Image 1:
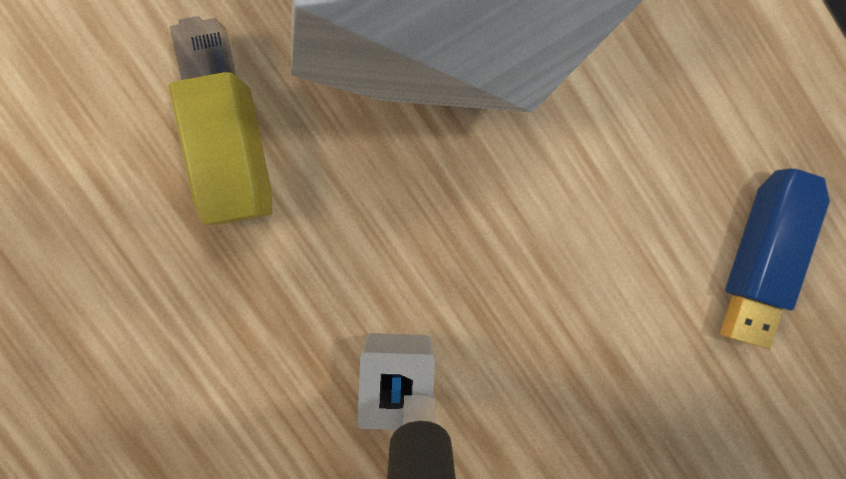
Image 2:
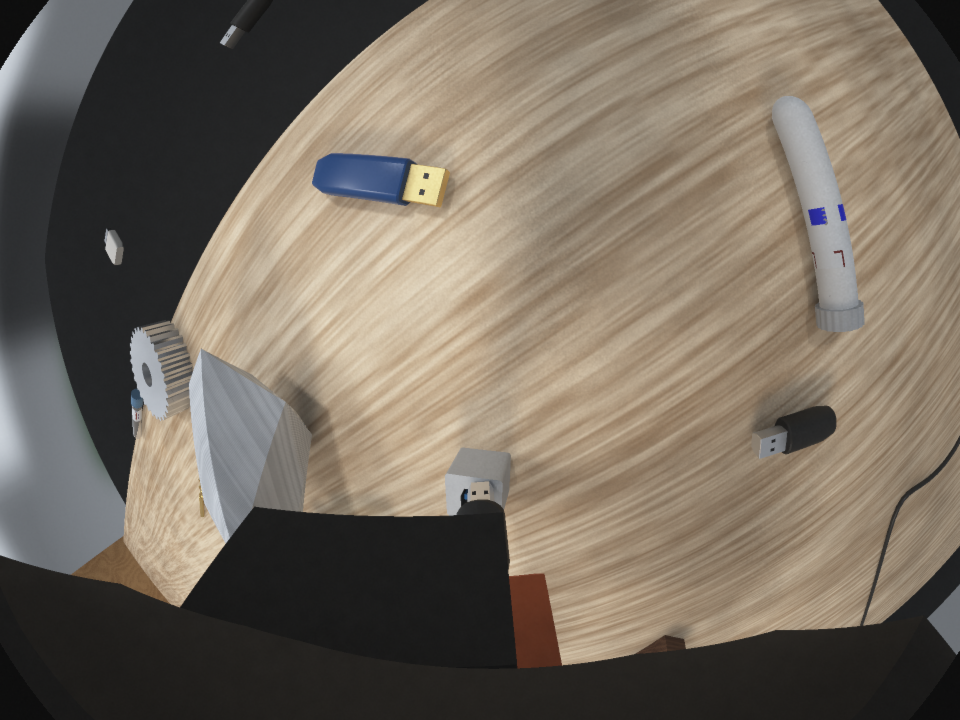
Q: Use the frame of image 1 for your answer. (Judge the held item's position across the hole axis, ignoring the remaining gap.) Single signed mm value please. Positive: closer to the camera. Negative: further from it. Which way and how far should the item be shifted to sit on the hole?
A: 3.4
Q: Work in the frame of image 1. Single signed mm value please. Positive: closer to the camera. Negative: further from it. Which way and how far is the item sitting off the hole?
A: -3.4
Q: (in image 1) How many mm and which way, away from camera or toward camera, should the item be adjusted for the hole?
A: 3.4 mm toward the camera.
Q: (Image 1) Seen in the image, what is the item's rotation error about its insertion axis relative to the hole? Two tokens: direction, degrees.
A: anticlockwise 5
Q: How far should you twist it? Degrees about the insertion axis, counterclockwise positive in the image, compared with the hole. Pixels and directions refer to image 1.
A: -5
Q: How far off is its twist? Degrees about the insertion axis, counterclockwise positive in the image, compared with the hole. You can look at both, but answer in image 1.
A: +5
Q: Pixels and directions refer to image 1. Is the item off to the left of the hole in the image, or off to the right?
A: It's off to the right.
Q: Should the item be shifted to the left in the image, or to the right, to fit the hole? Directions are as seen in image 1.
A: It should be shifted to the left.
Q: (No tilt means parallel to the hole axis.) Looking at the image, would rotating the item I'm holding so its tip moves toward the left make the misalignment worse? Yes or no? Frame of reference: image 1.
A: No
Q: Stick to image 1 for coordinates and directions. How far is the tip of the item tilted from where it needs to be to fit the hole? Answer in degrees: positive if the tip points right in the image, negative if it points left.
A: +2°
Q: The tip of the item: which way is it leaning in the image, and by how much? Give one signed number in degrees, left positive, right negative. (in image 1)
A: -2°
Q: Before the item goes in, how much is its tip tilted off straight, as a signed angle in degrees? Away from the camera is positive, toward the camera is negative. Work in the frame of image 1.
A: -13°
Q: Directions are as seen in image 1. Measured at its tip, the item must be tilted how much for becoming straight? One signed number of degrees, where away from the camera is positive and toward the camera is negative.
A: +13°
